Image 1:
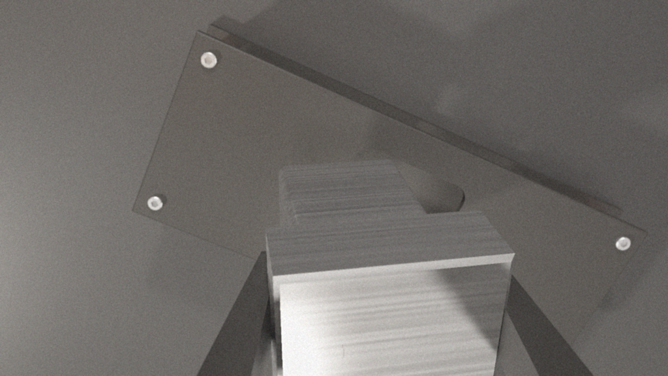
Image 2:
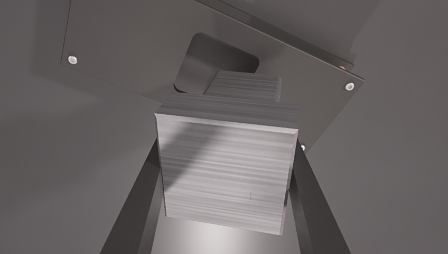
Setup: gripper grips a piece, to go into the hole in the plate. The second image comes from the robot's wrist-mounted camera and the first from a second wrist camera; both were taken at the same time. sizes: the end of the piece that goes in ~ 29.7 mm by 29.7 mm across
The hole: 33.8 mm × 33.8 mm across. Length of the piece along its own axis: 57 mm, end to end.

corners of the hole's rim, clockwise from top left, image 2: [195, 29], [262, 59], [231, 113], [171, 89]
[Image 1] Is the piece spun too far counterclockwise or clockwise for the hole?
Counterclockwise
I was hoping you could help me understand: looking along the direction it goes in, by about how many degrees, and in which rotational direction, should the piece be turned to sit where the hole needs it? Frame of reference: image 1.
24° clockwise
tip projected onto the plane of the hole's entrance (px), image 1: [336, 195]
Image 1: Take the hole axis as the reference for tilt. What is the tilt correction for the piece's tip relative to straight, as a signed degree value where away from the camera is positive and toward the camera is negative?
+7°
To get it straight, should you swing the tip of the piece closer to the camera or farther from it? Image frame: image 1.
farther
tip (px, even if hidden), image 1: [336, 213]
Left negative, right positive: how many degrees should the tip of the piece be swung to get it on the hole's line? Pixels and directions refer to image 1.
10°
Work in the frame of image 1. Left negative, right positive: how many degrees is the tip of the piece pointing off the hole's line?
-10°
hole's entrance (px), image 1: [389, 219]
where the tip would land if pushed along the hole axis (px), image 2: [245, 88]
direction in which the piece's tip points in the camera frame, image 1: [-0.18, -0.44, 0.88]
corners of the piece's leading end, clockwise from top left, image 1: [280, 167], [391, 160], [386, 254], [284, 263]
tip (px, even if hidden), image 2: [246, 102]
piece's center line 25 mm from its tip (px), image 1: [356, 266]
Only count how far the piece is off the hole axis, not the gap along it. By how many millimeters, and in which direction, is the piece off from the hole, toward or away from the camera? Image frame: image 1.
8.9 mm toward the camera
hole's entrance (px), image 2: [215, 74]
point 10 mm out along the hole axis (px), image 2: [214, 84]
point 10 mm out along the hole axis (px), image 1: [392, 233]
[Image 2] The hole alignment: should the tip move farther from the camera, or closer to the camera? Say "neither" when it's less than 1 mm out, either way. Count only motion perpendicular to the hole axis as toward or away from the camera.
closer
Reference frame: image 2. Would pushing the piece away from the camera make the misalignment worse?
Yes
